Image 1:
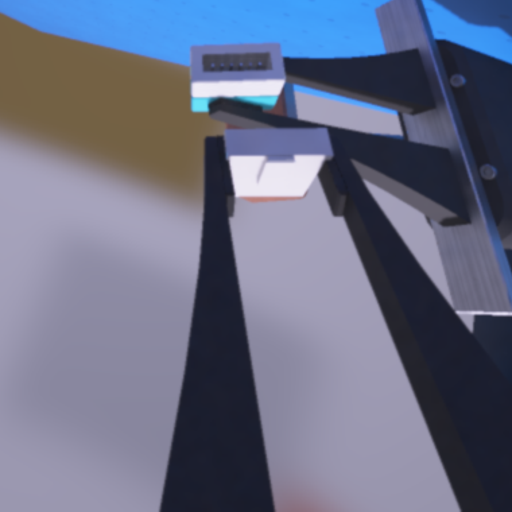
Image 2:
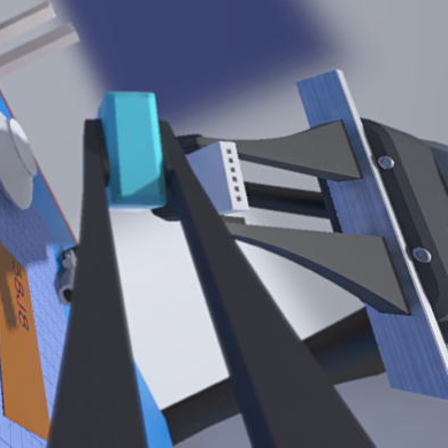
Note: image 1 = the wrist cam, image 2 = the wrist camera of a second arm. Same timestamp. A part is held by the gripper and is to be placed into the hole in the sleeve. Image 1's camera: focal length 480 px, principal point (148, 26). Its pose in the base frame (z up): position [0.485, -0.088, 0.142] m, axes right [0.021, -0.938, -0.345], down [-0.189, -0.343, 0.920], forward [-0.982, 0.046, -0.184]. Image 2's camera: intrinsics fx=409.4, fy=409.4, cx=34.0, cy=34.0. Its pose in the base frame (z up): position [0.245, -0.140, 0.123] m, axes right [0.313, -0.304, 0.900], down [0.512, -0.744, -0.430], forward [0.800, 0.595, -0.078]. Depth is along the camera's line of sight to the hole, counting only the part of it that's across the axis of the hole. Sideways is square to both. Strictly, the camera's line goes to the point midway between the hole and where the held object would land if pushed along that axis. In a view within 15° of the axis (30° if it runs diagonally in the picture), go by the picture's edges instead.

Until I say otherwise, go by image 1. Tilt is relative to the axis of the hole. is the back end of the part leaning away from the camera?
yes

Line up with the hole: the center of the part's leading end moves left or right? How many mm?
left, 14.2 mm

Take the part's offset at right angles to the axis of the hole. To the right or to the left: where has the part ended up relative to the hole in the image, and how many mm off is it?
To the right, 14.2 mm

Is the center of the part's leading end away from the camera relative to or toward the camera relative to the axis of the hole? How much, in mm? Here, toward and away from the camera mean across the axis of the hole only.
toward, 29.5 mm

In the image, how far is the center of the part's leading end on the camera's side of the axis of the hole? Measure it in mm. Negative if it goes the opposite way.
29.5
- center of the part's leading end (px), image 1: (260, 185)
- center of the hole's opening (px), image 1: (236, 62)
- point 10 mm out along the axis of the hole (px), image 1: (240, 45)
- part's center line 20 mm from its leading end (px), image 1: (275, 148)
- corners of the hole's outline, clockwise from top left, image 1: (201, 54), (270, 52), (272, 70), (202, 72)
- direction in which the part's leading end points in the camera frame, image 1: [0.03, 0.62, 0.78]
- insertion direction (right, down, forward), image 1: [0.08, 0.49, 0.87]
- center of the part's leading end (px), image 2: (233, 174)
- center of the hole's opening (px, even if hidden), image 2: (116, 162)
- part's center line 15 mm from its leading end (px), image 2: (205, 183)
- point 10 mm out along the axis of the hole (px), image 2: (110, 167)
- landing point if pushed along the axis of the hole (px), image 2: (240, 172)
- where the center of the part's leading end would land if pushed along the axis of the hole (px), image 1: (258, 188)
